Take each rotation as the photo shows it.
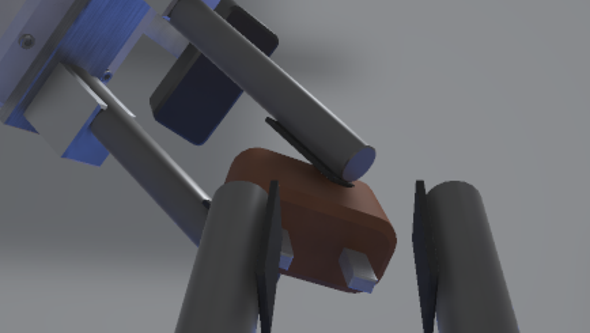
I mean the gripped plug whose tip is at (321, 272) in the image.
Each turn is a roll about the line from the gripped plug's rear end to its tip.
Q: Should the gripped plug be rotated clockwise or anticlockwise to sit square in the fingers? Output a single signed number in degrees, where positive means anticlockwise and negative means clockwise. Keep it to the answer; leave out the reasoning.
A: -17.1
